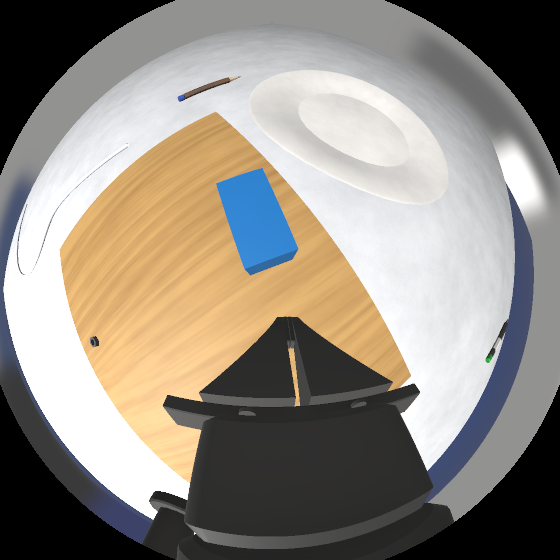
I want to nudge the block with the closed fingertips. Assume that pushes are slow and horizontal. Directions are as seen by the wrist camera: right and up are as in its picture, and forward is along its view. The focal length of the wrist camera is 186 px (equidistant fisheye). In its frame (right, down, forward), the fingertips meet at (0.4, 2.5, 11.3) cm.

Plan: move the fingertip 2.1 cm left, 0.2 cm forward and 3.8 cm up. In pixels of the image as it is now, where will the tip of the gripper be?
(252, 259)

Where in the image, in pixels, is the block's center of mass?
(255, 221)

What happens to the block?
It slides, and turns clockwise by about 10° (seen from above).
